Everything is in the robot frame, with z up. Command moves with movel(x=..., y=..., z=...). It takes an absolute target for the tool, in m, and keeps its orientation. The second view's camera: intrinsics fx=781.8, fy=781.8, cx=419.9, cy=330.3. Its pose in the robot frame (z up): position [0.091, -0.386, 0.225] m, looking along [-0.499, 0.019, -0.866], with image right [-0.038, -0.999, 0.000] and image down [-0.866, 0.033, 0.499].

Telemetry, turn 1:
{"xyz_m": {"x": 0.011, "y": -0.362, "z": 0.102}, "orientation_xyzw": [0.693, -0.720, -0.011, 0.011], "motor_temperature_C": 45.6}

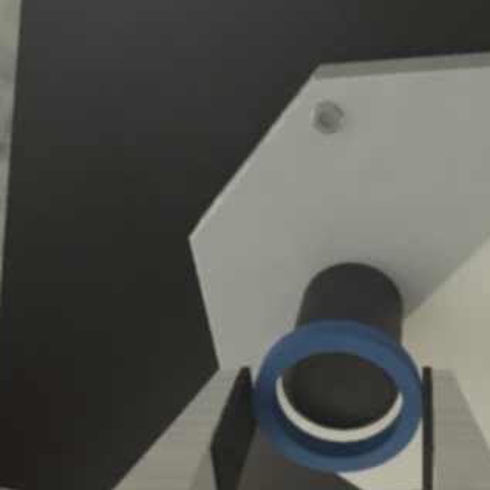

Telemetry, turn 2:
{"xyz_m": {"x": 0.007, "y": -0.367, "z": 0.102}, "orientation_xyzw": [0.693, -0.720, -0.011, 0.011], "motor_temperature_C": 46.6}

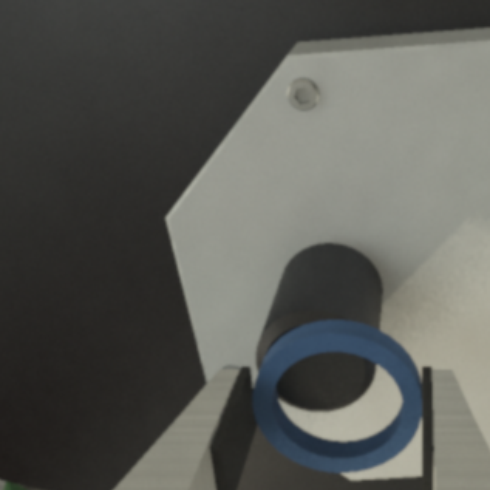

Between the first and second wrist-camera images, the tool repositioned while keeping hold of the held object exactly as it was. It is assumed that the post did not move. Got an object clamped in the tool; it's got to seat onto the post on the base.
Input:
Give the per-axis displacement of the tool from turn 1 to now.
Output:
{"x": -0.004, "y": -0.005, "z": 0.000}
